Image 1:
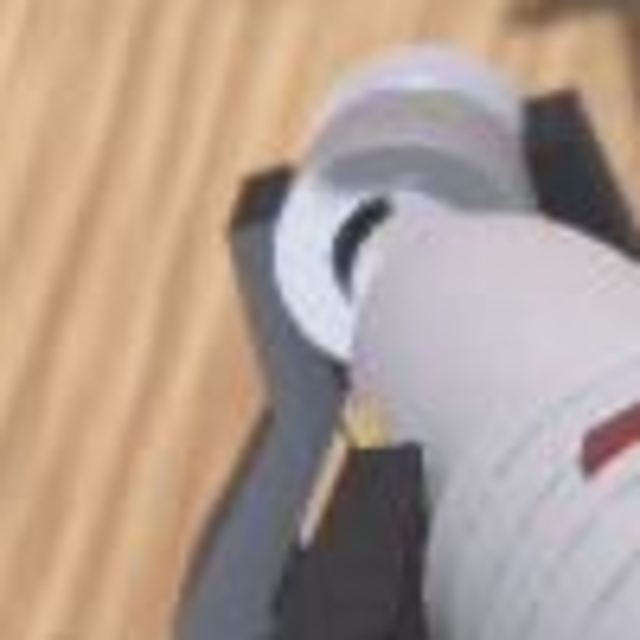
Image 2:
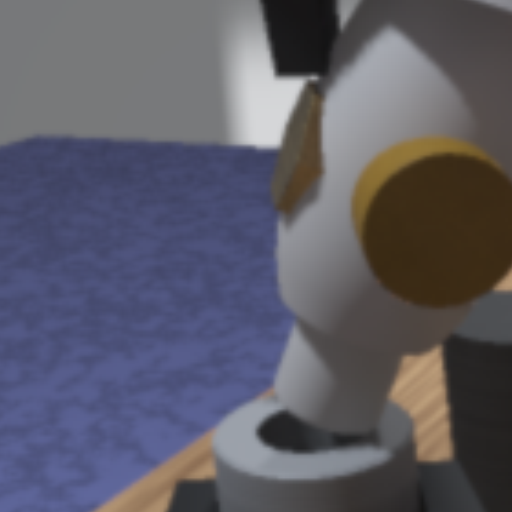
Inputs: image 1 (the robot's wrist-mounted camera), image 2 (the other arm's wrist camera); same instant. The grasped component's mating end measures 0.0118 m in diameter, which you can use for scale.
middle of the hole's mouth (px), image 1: (404, 260)
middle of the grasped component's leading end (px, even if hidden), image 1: (420, 271)
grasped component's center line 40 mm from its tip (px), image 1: (614, 496)
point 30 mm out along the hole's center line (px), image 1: (364, 454)
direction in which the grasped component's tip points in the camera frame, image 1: [-0.40, -0.21, 0.89]
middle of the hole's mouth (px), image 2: (312, 427)
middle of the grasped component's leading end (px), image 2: (325, 405)
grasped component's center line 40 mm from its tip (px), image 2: (456, 48)
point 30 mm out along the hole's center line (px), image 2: (289, 153)
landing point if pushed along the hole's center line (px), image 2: (327, 427)
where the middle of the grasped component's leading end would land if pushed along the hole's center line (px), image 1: (423, 258)
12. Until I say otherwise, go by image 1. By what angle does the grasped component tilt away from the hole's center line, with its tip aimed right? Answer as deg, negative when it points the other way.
-21
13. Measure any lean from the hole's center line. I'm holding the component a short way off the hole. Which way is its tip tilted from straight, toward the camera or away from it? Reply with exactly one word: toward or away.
away
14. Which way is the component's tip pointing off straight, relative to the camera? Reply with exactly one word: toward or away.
away
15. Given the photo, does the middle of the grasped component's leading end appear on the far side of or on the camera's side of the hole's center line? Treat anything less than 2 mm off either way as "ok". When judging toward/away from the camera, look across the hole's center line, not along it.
ok
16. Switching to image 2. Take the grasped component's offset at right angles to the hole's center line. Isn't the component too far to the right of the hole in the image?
Yes
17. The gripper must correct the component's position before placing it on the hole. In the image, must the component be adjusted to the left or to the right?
To the left
